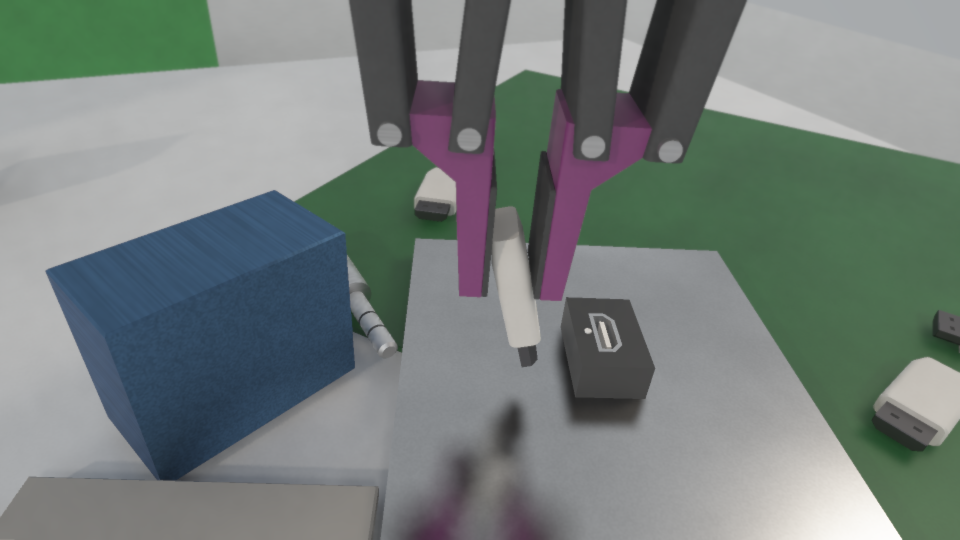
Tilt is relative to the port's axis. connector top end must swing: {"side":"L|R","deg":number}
{"side":"R","deg":14.0}
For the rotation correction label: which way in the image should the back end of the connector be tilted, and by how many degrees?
Right, 14.0°
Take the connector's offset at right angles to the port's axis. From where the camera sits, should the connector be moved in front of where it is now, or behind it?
behind
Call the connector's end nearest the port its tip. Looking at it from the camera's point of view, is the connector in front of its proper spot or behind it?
front
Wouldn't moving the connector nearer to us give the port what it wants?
No
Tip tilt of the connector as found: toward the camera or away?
As found, the tip is tilted 4.2° away from the camera.
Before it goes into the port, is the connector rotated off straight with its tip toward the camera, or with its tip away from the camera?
It's rotated with its tip away from the camera.
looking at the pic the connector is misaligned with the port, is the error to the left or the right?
to the left
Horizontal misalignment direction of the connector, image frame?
left
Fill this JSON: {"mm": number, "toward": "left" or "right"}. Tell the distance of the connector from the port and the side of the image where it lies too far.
{"mm": 20.3, "toward": "left"}
